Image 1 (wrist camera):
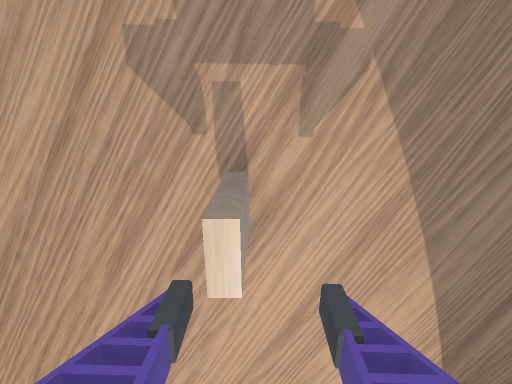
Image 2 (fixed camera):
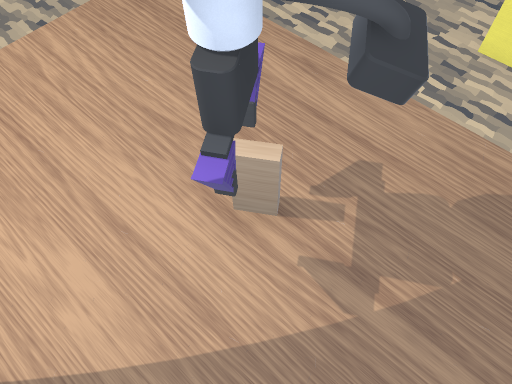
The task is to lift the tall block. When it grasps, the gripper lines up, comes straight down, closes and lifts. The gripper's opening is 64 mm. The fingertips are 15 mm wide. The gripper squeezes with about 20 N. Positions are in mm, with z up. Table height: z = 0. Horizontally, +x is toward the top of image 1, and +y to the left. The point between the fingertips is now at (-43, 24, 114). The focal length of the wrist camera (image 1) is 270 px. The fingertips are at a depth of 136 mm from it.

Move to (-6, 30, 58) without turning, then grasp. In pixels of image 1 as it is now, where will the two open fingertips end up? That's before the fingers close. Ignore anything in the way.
(199, 191) and (297, 193)

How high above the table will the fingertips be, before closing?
58 mm

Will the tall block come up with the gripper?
Yes.
